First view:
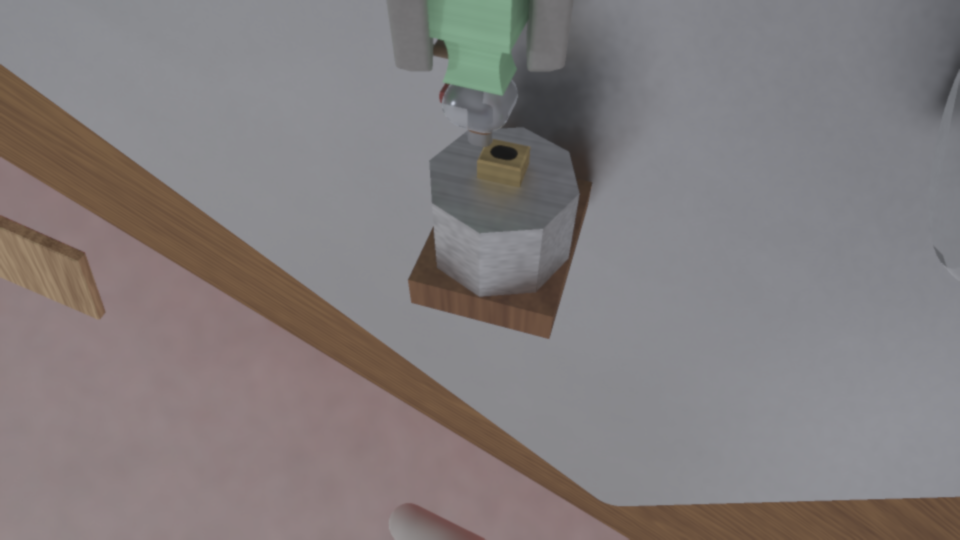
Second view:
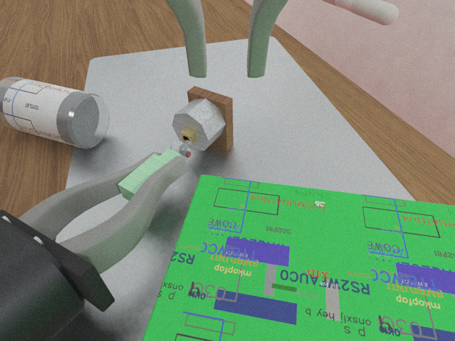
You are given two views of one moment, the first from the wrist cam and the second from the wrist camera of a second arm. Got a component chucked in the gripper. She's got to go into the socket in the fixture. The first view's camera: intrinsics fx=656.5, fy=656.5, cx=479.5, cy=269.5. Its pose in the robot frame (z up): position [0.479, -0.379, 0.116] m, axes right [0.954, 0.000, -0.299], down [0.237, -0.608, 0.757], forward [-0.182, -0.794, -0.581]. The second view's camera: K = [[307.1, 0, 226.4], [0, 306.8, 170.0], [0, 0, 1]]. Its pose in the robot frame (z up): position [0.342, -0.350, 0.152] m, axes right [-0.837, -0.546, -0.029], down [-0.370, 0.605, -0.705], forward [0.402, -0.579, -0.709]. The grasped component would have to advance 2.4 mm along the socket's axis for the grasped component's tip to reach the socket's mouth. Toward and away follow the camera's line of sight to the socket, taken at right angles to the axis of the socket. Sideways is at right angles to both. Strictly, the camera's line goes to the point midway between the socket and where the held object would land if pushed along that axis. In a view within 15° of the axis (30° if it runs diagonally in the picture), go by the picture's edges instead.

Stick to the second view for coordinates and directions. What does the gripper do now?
Roll the component 2° counterclockwise, as seen from its tail end. Move the component 3.2 mm up in the image and 3.5 mm away from the camera. Then slide it straight in.
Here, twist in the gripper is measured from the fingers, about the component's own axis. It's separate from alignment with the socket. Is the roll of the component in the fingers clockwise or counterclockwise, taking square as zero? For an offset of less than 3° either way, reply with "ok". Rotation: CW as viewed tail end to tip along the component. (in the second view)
Clockwise
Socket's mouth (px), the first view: [504, 152]
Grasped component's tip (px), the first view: [480, 140]
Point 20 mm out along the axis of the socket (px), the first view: [507, 65]
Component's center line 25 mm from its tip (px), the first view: [480, 23]
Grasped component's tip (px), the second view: [189, 142]
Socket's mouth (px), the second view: [186, 138]
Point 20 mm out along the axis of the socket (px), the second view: [166, 156]
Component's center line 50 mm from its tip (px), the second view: [134, 191]
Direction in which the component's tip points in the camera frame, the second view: [0.55, -0.61, 0.58]
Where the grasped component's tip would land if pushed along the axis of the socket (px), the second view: [191, 140]
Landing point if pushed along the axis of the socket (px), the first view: [480, 149]
